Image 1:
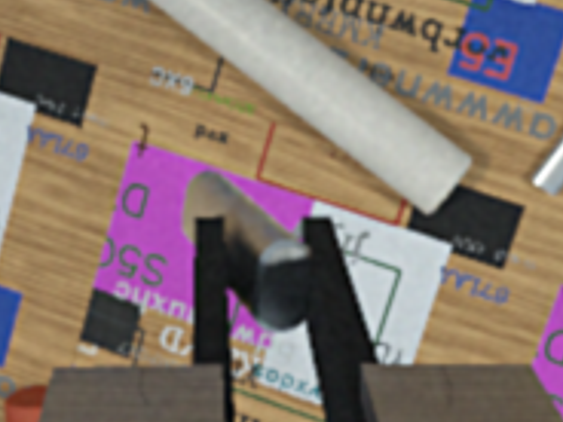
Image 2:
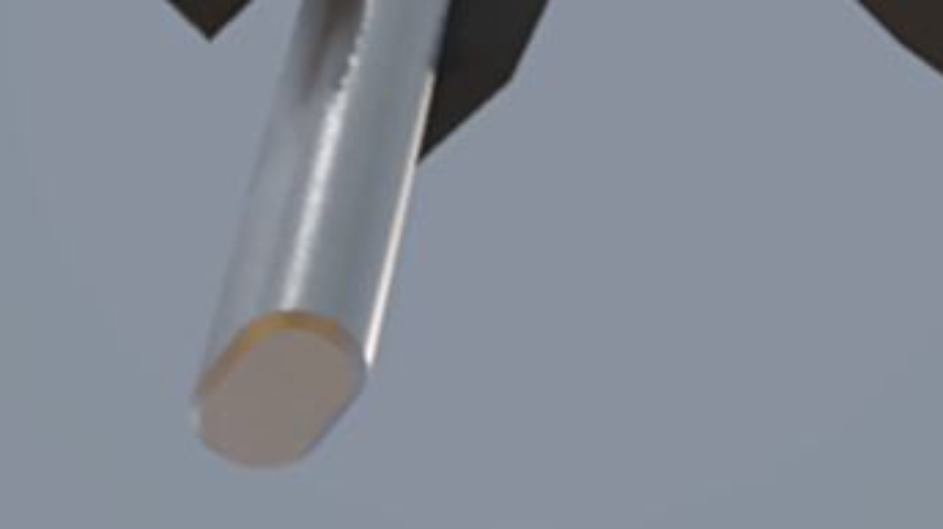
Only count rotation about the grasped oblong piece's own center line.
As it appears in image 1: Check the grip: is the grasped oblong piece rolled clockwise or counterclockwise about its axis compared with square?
Clockwise
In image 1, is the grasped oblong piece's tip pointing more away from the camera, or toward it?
Away
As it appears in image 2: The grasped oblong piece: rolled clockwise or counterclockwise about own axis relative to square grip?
Counterclockwise
